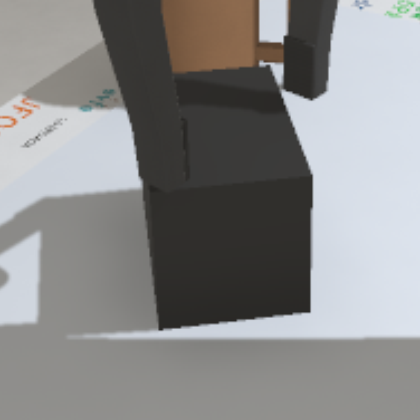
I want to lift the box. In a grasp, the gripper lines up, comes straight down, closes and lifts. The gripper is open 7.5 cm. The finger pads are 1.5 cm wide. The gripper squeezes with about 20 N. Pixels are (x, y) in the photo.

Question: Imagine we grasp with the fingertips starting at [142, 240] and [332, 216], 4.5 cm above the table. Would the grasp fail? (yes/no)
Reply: no
